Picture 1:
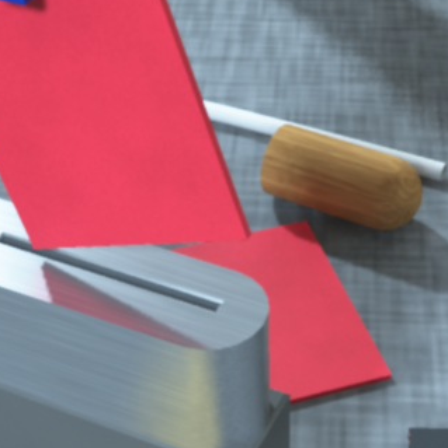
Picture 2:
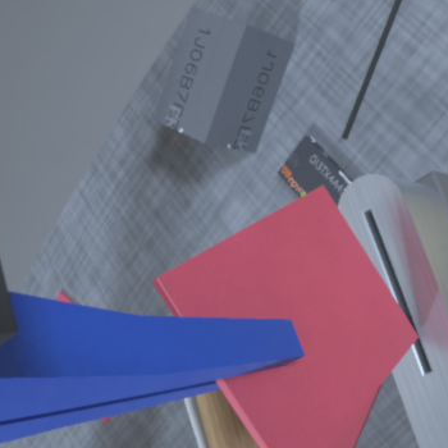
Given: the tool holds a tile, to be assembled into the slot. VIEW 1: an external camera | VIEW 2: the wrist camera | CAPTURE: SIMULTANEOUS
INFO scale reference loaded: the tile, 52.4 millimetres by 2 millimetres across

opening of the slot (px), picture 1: [105, 270]
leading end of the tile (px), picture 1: [137, 242]
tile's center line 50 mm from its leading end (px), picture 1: [44, 16]
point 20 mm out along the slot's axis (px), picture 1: [96, 196]
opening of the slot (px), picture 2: [396, 289]
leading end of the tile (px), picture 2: [369, 262]
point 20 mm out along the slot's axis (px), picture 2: [363, 292]
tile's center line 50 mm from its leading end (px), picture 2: [287, 332]
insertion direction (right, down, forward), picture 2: [0.57, 0.01, 0.82]
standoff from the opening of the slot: 11 mm
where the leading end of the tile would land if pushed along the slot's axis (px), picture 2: [386, 263]
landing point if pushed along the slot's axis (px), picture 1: [141, 282]
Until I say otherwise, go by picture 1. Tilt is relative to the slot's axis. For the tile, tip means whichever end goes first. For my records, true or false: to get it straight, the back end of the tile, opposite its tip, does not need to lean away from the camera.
True
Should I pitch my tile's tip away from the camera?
Yes.
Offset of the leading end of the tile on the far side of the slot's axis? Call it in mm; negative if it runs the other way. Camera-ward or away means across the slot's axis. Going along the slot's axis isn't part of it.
-5
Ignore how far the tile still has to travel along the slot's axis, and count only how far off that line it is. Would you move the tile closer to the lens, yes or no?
No
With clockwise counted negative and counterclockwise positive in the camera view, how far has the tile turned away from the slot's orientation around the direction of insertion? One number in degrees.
+2°
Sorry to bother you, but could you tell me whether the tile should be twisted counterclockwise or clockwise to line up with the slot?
Clockwise
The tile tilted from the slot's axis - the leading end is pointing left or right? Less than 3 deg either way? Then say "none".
right
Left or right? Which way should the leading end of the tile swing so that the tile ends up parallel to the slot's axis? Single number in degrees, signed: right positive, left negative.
-15
